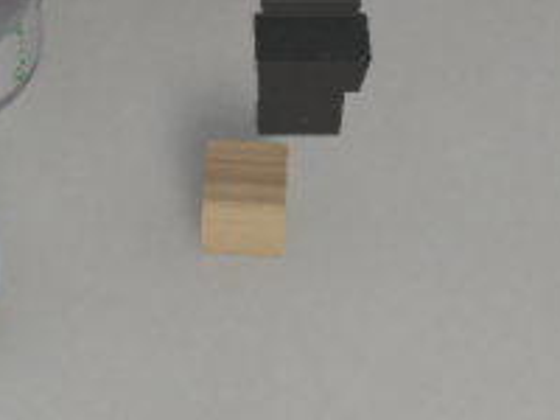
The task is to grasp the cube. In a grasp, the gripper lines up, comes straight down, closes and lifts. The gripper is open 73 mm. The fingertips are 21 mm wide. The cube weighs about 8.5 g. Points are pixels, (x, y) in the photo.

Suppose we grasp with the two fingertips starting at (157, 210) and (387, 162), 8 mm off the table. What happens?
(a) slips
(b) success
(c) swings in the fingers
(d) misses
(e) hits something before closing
b
